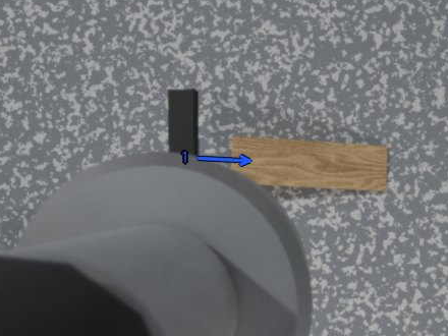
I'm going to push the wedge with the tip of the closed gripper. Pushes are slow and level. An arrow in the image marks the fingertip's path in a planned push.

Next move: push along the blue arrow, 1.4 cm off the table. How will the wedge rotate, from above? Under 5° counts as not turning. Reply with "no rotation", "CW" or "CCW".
no rotation
